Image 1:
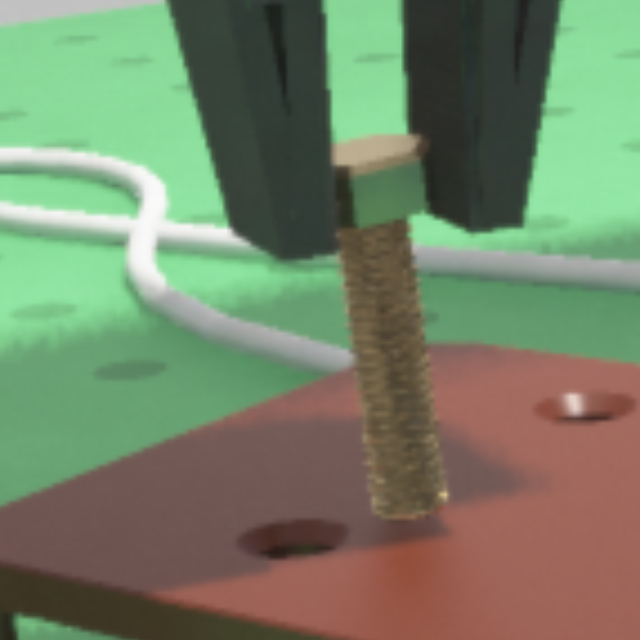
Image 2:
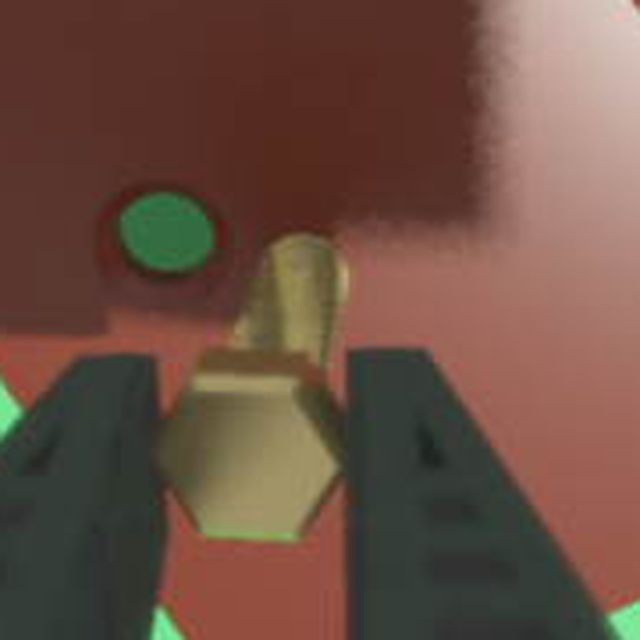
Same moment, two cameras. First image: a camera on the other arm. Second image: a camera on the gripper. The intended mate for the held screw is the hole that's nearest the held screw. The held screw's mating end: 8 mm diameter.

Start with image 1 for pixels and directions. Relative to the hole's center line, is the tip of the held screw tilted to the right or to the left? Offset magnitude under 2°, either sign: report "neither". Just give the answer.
Right
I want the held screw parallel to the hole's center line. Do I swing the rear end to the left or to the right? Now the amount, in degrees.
Right, 4°
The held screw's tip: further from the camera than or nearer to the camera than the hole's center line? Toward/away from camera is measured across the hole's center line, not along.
Further
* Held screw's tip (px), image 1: (410, 508)
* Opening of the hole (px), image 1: (294, 538)
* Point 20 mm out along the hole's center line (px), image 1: (275, 341)
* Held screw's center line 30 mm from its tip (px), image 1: (370, 209)
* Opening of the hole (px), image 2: (162, 247)
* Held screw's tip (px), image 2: (304, 276)
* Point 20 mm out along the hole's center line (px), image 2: (133, 339)
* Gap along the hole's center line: 1 mm
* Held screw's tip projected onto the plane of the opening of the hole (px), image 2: (305, 269)
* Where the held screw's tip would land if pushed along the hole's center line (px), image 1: (411, 522)
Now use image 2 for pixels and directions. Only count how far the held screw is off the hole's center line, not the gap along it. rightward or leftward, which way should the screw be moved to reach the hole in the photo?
leftward
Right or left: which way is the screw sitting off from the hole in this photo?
right
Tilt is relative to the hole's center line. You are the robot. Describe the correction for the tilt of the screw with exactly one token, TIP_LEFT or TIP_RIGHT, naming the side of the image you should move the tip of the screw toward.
TIP_LEFT
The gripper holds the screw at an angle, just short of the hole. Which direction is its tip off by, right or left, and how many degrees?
Right, 4 degrees
